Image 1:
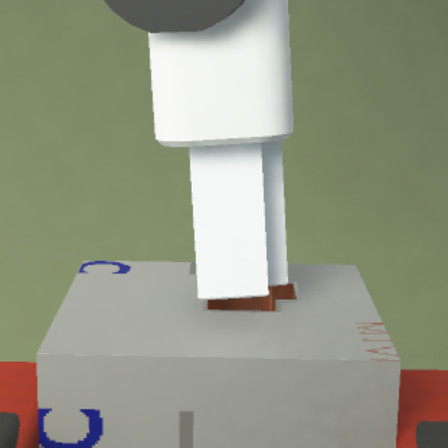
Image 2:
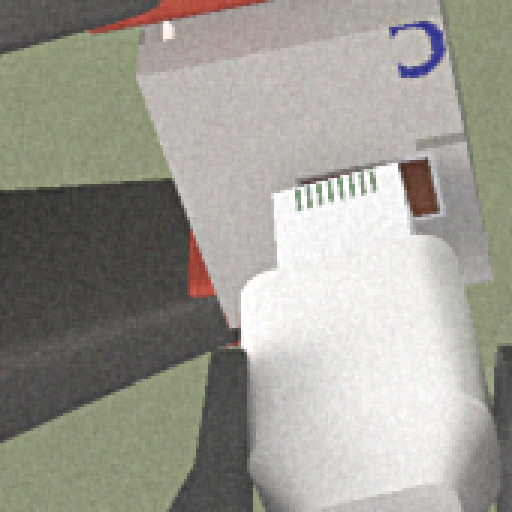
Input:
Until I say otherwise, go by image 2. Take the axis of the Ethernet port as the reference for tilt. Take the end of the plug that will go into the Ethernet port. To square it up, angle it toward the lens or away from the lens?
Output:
Toward the lens

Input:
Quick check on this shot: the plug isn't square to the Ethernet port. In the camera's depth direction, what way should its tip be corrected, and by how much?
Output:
Toward the camera, 4.4°

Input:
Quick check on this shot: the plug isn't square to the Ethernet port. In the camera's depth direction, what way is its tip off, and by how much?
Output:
Away from the camera, 4.4°

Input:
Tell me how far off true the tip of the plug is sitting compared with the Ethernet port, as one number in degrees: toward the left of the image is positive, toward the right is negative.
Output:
2.1°

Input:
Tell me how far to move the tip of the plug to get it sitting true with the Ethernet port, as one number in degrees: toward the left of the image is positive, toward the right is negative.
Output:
-2.1°

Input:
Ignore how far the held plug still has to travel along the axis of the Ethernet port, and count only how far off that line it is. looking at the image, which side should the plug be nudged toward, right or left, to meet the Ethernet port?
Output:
right

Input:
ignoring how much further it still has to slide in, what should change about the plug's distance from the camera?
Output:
make it farther

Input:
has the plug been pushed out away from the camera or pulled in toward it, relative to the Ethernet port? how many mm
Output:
pulled in toward the camera, 0.7 mm

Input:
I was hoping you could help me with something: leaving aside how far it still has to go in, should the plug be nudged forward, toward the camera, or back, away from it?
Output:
back

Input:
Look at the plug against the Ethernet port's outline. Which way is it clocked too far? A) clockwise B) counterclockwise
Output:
B

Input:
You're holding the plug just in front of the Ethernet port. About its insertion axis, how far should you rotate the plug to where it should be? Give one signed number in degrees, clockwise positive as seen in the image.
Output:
+2.2°
